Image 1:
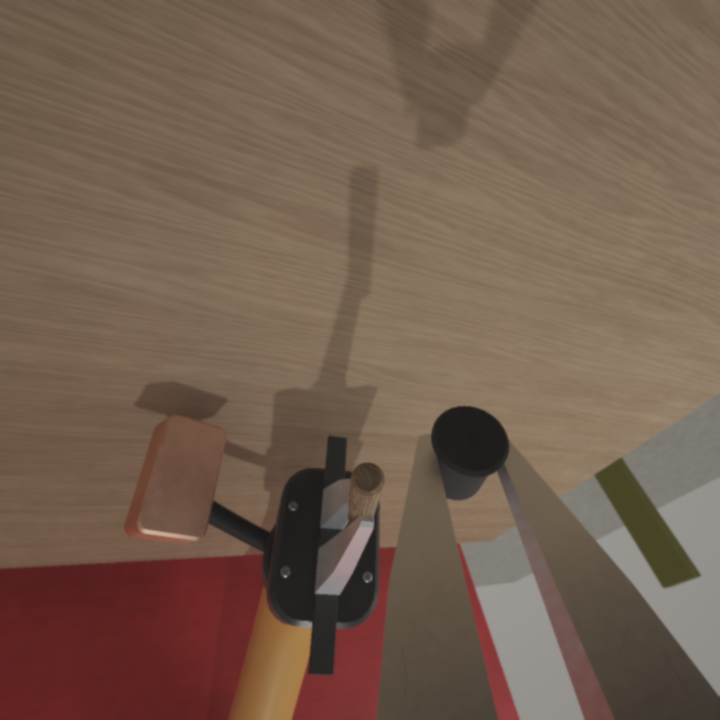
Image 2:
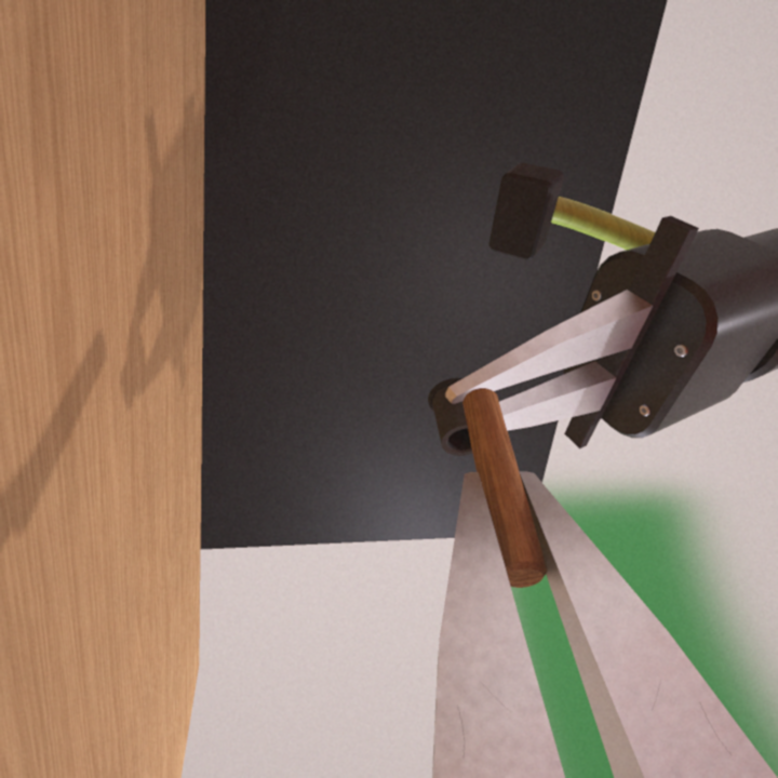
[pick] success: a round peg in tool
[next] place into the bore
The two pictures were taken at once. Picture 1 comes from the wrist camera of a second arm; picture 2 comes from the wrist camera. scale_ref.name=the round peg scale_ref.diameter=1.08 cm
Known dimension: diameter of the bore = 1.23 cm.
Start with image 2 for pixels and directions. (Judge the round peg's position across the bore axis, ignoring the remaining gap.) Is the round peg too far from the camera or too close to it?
Too close to the camera, by 24.8 mm.
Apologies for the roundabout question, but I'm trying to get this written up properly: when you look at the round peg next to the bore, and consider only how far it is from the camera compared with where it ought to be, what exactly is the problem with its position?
It's too close to the camera
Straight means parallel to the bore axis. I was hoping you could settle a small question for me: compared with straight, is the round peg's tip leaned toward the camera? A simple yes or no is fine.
No
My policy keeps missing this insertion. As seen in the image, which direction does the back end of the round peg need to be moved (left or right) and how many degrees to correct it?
Right, 3.3 degrees
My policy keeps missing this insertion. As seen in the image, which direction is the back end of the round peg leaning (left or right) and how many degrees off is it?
Left, 3.3 degrees
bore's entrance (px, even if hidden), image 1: x=454, y=472
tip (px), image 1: x=368, y=477
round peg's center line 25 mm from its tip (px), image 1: x=364, y=497
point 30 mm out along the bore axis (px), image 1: x=439, y=503
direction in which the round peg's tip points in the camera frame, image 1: [0.04, -0.53, -0.84]
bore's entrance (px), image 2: x=464, y=440
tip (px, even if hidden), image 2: x=479, y=398
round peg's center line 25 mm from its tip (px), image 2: x=494, y=460
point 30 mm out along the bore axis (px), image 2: x=484, y=514
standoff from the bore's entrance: 4.9 mm
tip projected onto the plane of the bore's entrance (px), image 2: x=476, y=387
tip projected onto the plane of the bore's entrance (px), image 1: x=368, y=471
